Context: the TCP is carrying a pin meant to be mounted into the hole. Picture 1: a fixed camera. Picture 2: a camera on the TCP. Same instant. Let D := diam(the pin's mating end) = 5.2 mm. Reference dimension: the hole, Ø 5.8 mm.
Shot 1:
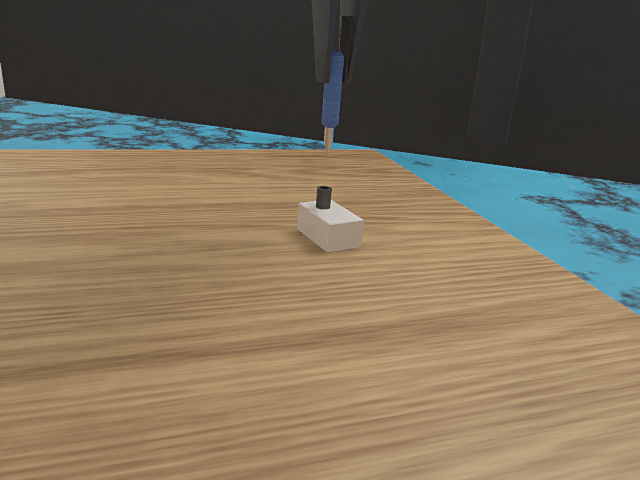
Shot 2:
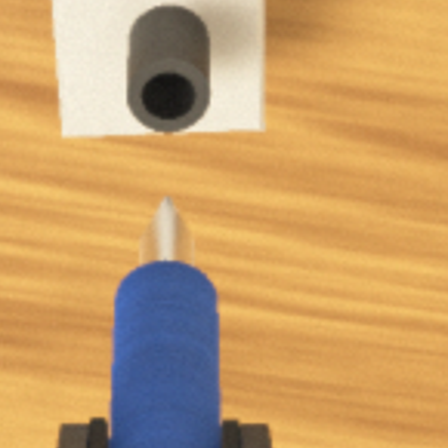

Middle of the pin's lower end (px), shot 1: (327, 154)
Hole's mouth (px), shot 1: (324, 187)
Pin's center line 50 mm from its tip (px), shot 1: (334, 64)
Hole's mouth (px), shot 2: (168, 96)
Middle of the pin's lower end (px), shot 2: (167, 199)
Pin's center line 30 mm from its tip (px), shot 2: (165, 381)
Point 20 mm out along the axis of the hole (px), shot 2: (168, 197)
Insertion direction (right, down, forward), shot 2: [0.03, -0.63, 0.77]
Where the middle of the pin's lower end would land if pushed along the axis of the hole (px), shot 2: (167, 96)
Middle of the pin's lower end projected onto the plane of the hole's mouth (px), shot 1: (324, 187)

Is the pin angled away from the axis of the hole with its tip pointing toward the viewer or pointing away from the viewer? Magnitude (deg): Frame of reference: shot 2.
0 degrees

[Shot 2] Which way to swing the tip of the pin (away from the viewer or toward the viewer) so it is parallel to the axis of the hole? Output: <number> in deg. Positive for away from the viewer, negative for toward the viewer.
0
